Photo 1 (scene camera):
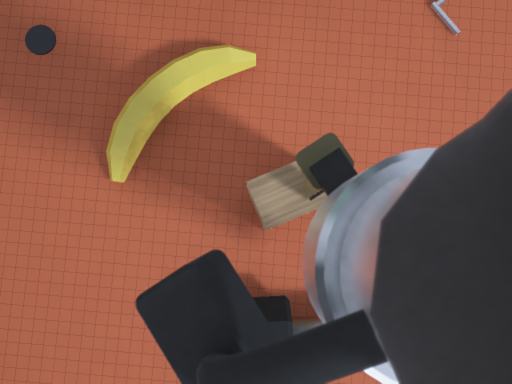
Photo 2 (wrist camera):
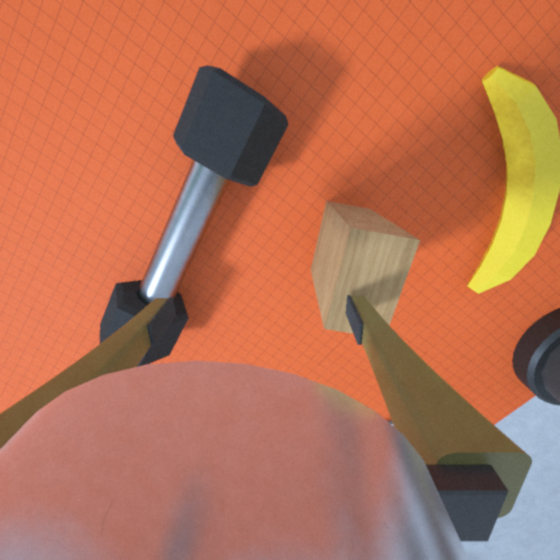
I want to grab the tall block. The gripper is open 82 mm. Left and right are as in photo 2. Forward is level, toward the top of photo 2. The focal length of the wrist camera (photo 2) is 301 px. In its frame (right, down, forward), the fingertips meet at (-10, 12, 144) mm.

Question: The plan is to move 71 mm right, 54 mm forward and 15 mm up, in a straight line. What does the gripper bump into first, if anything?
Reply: Nothing

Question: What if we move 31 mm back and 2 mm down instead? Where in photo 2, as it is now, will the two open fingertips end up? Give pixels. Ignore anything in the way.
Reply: (183, 357) and (340, 356)

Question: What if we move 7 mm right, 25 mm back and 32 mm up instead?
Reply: (173, 396) and (373, 395)
